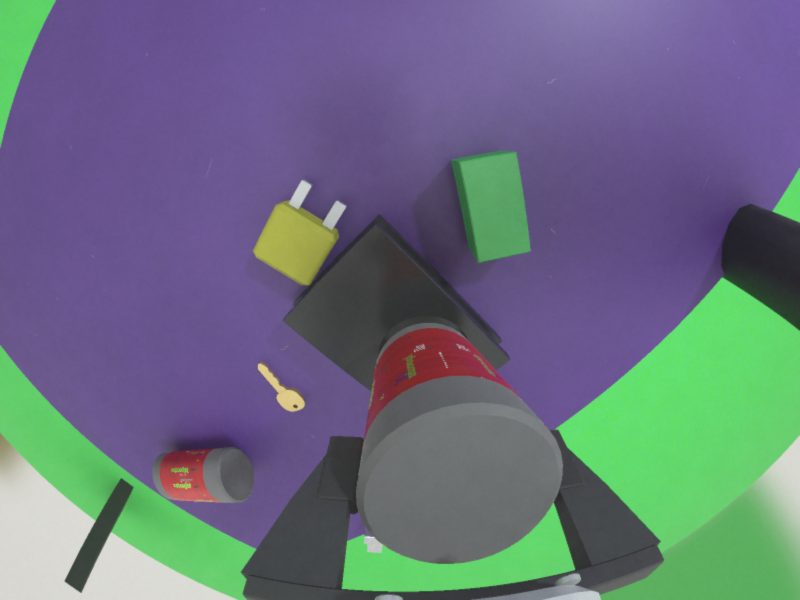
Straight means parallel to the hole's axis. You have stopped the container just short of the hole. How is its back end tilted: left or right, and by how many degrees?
Right, 4°
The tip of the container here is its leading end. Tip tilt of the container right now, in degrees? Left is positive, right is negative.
+4°
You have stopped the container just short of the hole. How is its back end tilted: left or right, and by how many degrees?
Right, 4°
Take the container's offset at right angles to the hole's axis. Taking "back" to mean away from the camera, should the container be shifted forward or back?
back
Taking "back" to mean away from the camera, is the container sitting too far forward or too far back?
too far forward
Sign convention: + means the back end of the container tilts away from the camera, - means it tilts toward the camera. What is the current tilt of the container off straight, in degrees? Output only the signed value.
-18
